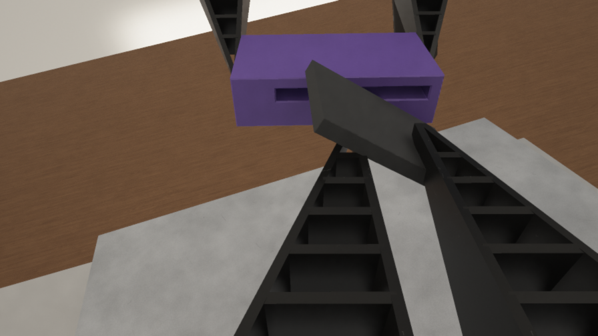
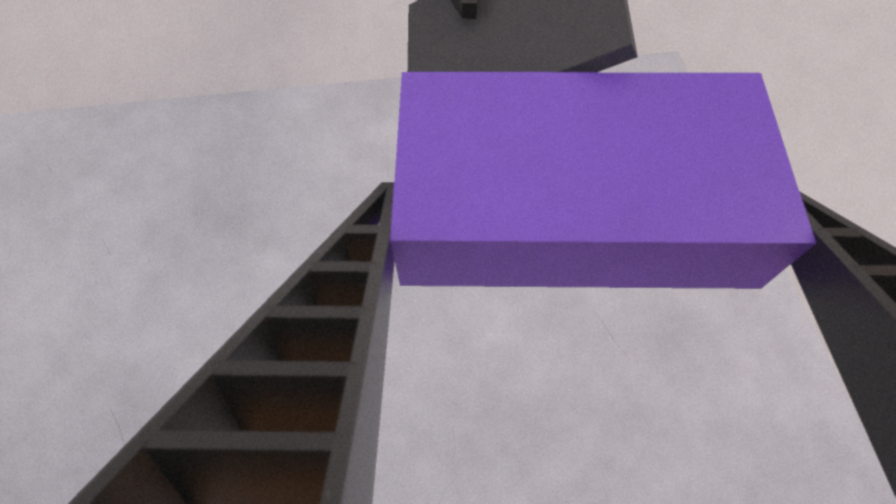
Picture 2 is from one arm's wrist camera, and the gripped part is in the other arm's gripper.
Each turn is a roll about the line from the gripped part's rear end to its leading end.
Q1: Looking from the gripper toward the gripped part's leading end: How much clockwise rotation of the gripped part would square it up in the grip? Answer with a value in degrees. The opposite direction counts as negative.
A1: -31
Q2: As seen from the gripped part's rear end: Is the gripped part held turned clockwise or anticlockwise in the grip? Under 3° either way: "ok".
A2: Clockwise
